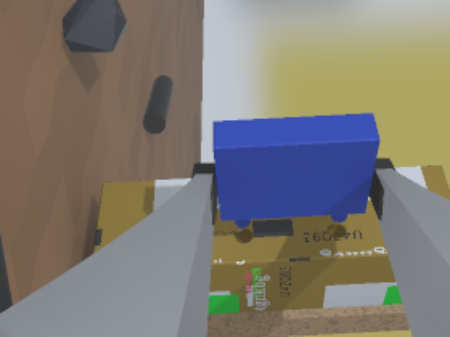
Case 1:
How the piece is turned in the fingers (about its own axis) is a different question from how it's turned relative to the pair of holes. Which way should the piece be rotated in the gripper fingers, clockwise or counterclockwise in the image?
Clockwise
